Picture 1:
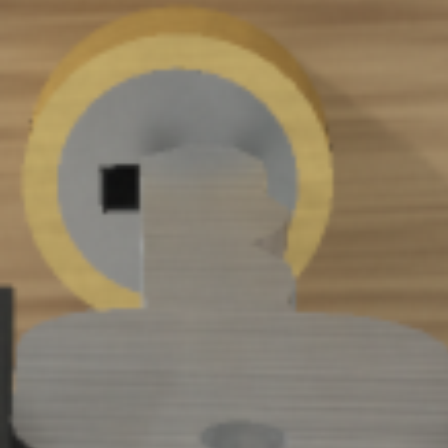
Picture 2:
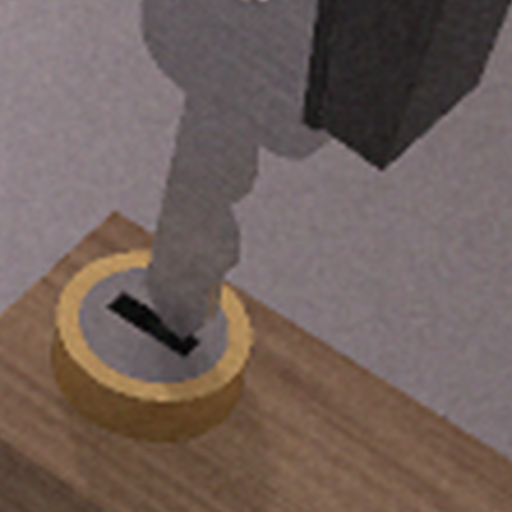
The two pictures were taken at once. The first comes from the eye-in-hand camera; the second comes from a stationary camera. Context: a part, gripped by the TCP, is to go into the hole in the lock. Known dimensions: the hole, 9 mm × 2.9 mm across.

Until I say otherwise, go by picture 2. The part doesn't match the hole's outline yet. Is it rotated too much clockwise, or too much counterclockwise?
It's rotated too much clockwise.
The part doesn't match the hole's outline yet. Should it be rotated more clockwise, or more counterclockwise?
It should be rotated more counterclockwise.
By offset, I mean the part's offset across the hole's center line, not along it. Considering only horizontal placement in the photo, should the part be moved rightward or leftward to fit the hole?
It should be moved leftward.
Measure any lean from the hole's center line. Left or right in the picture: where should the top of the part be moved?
Left
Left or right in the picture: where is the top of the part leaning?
Right
